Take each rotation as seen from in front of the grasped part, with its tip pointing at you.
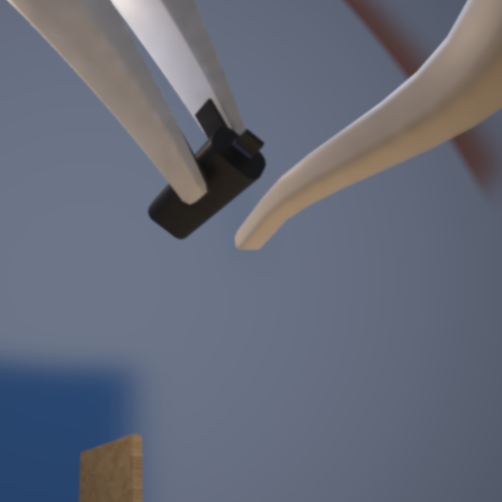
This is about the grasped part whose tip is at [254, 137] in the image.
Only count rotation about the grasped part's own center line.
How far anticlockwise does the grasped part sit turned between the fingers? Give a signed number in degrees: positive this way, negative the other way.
30.1
